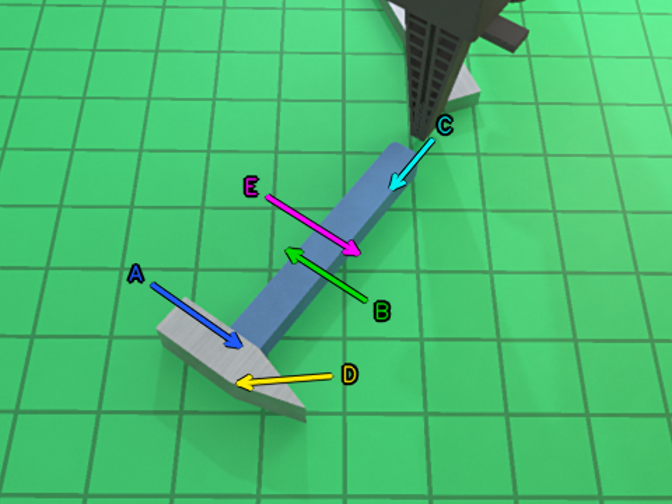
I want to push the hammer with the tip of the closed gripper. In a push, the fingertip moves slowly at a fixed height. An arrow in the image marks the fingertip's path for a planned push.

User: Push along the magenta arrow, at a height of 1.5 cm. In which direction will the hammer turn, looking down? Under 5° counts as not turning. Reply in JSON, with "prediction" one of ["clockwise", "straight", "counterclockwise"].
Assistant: {"prediction": "clockwise"}
